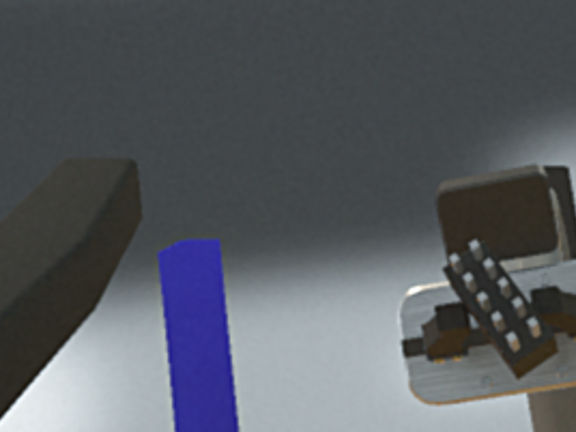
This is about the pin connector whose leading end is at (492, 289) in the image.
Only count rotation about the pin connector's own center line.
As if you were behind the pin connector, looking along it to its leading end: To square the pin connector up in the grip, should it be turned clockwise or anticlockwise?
anticlockwise

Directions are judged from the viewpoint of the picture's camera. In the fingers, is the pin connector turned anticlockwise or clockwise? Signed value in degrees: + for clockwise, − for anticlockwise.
-26.2

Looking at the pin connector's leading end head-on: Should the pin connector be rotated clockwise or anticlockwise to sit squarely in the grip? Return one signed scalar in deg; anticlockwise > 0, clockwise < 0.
-26.2

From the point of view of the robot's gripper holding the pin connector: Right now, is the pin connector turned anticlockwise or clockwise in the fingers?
clockwise
